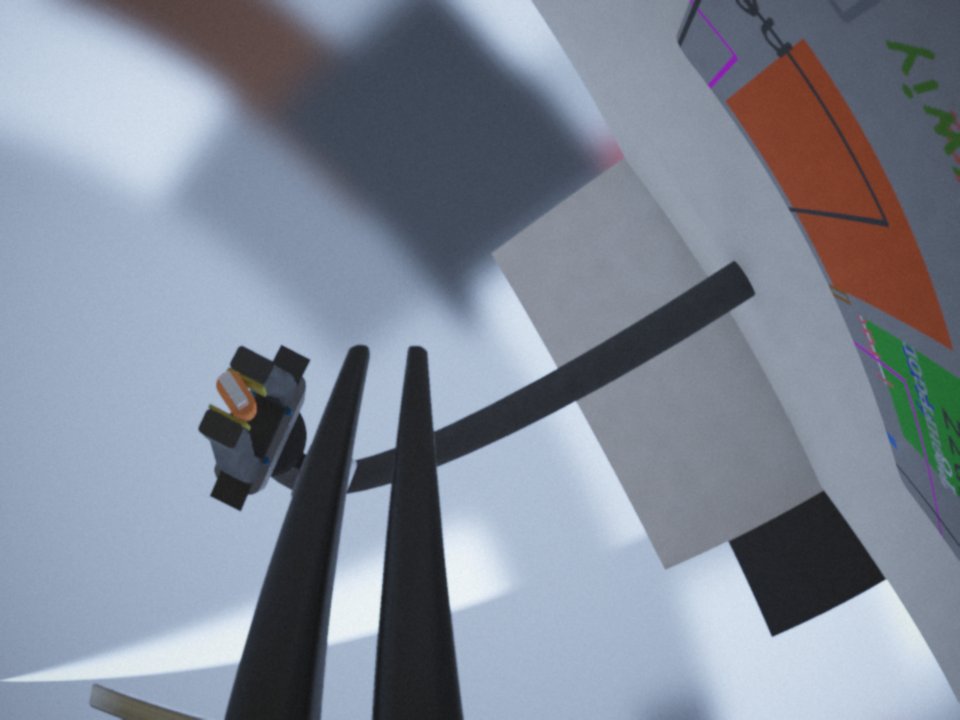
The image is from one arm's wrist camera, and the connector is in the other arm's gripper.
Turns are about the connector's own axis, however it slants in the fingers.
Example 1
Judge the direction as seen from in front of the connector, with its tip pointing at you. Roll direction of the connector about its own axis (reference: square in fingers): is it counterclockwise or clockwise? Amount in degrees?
Clockwise, 29°
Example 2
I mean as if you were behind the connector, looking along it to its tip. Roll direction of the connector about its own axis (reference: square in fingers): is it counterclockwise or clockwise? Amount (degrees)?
Counterclockwise, 29°
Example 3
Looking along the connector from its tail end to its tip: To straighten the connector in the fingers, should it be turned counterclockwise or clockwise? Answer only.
Clockwise
